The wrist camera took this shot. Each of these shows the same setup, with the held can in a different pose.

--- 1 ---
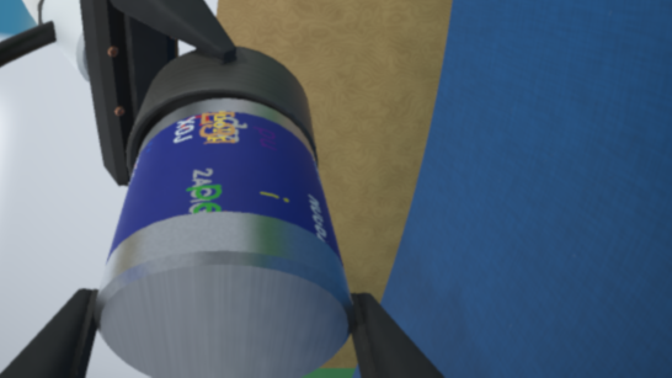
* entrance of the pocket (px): [221, 170]
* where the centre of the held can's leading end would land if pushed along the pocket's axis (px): [226, 165]

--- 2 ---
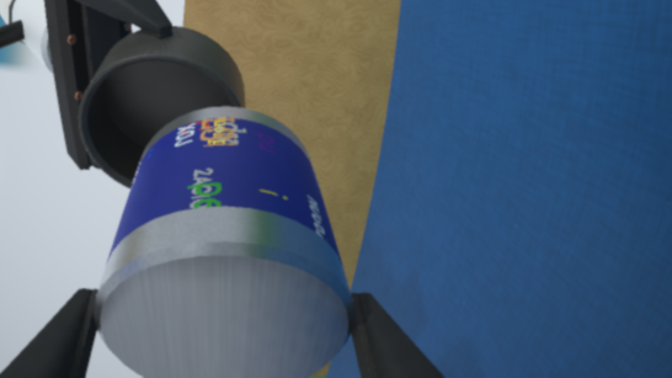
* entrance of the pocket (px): [160, 133]
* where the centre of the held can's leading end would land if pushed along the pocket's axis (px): [226, 138]

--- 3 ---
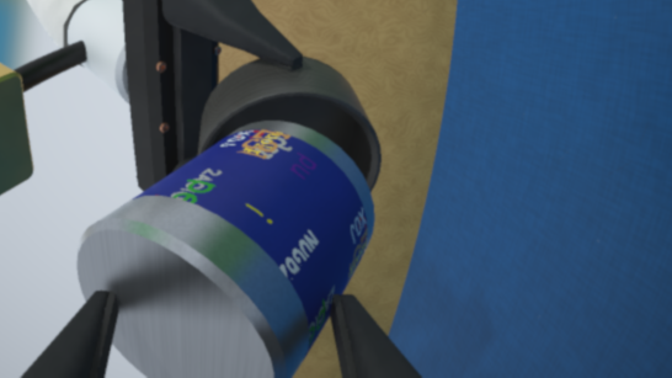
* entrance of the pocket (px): [290, 174]
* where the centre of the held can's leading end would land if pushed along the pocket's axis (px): [283, 174]

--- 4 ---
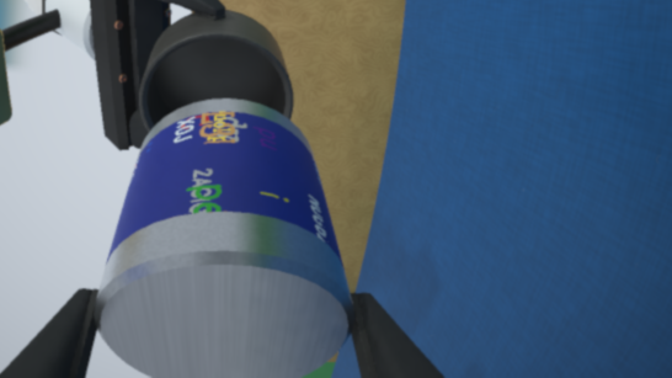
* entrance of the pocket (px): [216, 106]
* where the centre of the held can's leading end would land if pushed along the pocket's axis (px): [224, 101]

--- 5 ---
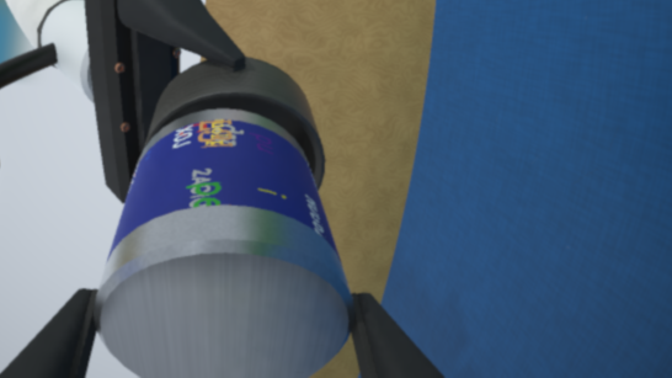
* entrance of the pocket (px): [233, 173]
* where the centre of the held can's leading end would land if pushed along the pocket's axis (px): [223, 167]

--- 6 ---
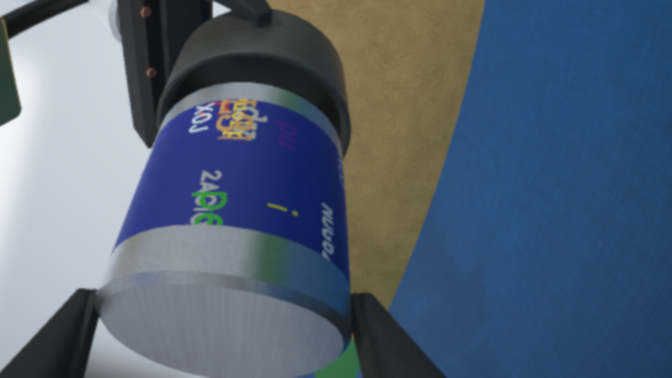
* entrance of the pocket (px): [252, 135]
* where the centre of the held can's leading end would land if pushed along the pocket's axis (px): [251, 135]

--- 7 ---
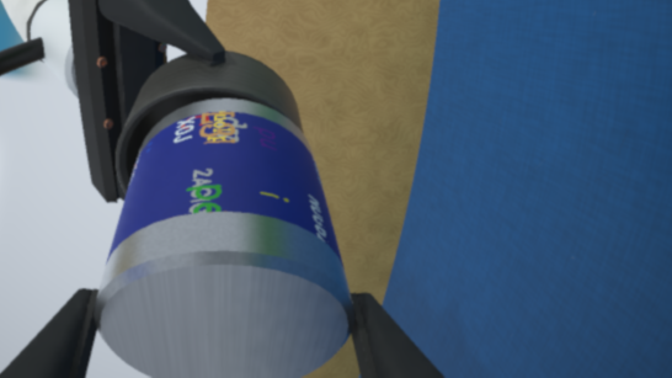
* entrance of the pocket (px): [211, 174]
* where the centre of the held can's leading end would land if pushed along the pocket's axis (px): [226, 169]

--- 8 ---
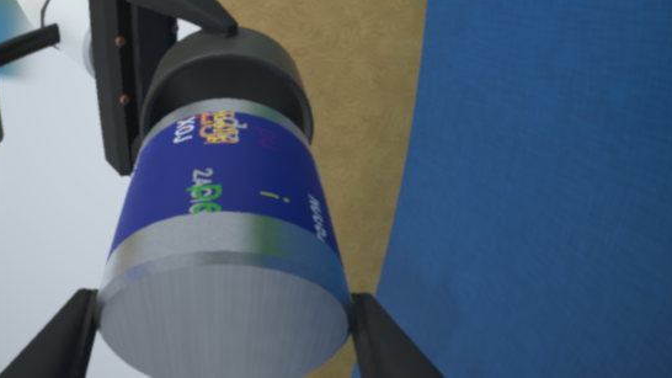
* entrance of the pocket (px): [226, 134]
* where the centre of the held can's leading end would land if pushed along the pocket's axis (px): [226, 134]
